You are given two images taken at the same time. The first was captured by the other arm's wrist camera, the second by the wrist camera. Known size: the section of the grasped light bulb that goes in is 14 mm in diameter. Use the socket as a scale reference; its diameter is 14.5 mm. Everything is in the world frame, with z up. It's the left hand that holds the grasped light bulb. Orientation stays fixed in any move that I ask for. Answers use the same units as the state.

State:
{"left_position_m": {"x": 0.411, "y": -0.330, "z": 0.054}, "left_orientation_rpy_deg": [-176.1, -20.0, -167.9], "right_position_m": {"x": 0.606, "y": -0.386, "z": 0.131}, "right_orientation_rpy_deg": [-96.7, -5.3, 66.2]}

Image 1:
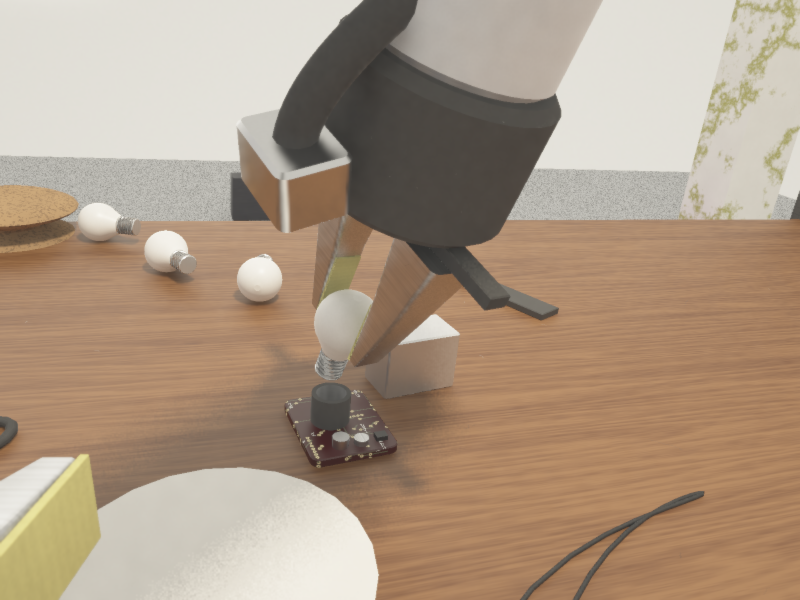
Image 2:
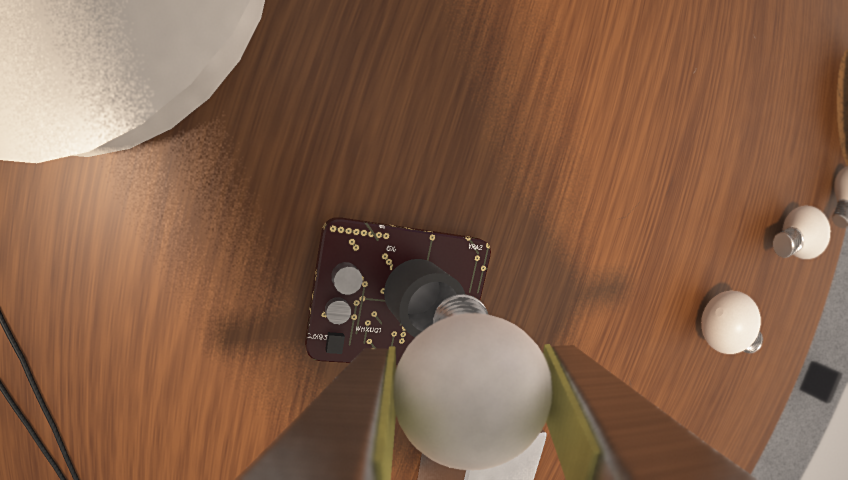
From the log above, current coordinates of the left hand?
{"x": 0.411, "y": -0.330, "z": 0.054}
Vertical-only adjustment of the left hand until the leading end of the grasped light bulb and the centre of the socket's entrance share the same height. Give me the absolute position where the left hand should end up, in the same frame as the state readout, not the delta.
{"x": 0.411, "y": -0.330, "z": 0.043}
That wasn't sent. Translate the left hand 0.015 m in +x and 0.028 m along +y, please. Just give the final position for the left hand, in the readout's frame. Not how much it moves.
{"x": 0.426, "y": -0.302, "z": 0.054}
